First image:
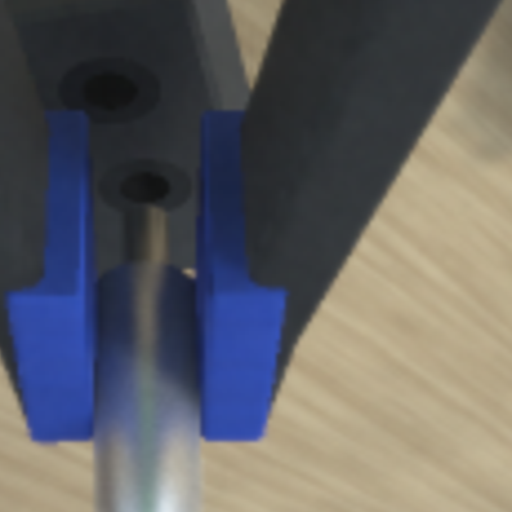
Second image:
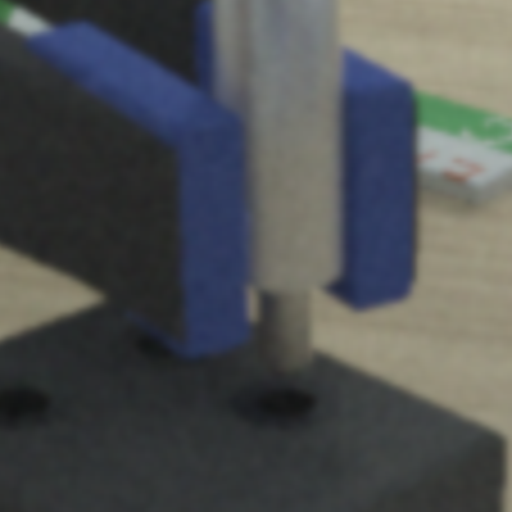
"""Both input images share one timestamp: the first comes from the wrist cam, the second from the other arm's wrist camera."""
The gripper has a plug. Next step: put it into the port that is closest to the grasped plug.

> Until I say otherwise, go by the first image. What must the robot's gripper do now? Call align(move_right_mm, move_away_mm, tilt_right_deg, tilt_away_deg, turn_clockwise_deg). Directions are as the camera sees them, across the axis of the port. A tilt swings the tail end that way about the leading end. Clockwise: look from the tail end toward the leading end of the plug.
align(0.0, 0.3, 0, 0, 0)
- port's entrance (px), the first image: (145, 188)
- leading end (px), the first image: (145, 213)
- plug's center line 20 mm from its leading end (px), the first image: (146, 356)
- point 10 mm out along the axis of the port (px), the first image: (145, 255)
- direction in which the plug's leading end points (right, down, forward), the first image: [-0.02, -0.90, 0.44]
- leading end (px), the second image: (284, 366)
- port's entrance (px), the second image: (286, 402)
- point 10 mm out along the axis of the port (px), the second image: (285, 314)
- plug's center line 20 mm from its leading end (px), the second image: (280, 181)
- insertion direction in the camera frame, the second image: [-0.08, 0.87, 0.49]
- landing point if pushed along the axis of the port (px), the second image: (285, 401)
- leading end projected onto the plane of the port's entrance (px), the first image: (145, 186)
